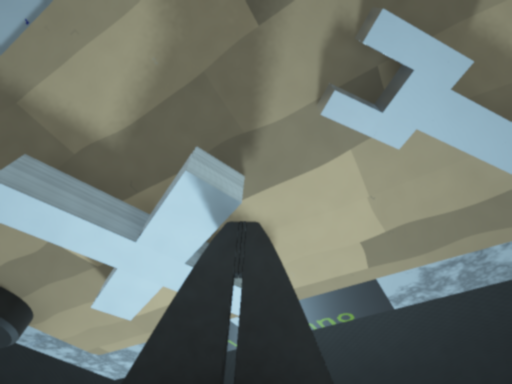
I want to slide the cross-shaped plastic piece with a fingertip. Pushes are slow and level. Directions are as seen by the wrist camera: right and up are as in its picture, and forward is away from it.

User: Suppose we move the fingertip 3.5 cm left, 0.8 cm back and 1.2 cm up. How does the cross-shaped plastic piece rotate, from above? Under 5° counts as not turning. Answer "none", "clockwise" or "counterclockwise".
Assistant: counterclockwise

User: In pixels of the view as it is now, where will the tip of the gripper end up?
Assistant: (168, 201)

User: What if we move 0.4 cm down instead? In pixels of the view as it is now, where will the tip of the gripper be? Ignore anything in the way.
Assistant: (243, 232)
